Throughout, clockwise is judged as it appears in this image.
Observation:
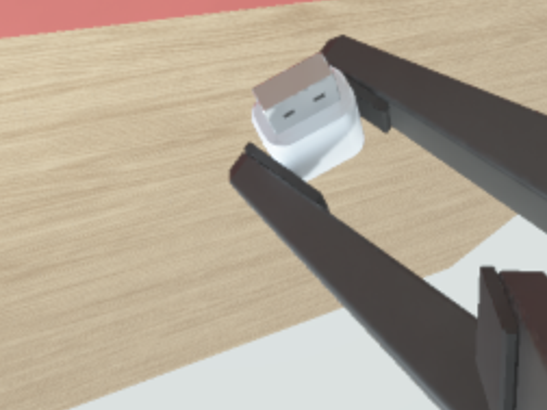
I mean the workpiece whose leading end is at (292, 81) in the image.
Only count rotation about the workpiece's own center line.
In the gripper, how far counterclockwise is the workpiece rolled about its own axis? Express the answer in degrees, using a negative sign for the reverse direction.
-25
